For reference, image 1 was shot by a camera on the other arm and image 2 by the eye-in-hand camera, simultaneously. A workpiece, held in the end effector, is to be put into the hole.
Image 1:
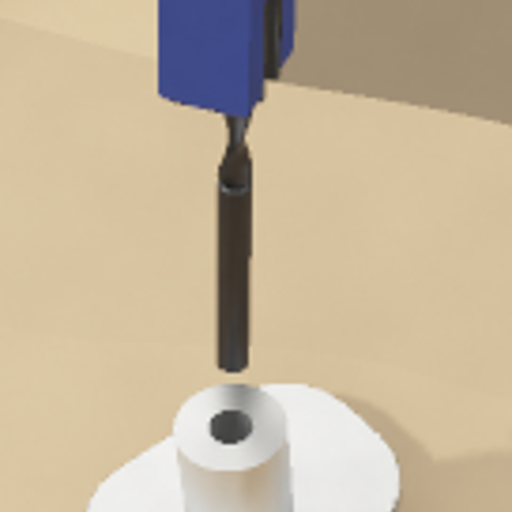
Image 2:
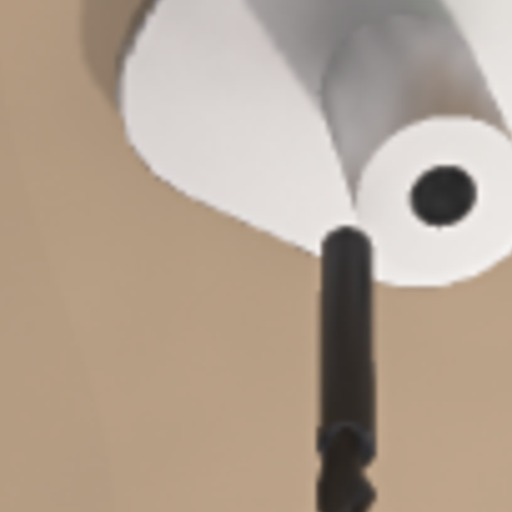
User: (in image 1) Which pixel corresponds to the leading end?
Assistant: (232, 364)
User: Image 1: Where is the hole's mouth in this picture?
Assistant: (230, 426)
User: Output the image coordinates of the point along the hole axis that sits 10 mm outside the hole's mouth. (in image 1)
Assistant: (224, 367)
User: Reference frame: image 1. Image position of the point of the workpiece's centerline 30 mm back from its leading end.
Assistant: (235, 141)
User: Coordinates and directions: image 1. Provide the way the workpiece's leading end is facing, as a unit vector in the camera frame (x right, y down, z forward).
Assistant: [-0.05, 0.74, 0.67]
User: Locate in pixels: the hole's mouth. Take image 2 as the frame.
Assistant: (443, 196)
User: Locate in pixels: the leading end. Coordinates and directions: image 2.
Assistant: (347, 246)
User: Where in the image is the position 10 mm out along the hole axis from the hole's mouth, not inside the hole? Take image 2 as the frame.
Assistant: (472, 269)
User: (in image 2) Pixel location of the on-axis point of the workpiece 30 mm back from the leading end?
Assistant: (346, 499)
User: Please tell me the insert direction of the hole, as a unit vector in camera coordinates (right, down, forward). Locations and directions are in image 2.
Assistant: [-0.17, -0.28, 0.94]
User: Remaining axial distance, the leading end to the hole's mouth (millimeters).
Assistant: 2 mm
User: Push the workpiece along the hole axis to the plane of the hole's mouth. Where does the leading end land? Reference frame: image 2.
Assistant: (343, 234)
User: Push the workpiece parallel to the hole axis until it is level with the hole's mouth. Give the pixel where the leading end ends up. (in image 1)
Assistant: (233, 374)
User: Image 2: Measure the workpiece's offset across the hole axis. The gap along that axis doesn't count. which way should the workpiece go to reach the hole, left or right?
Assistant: right
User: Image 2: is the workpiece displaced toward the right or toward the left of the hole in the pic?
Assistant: toward the left
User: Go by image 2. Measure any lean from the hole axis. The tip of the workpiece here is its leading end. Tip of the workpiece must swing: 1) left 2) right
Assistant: 1
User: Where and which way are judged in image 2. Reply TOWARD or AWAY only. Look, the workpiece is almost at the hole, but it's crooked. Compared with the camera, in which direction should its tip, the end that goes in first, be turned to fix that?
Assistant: TOWARD
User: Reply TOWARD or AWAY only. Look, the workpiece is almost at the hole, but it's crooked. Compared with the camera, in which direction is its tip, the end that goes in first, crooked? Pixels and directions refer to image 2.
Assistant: AWAY
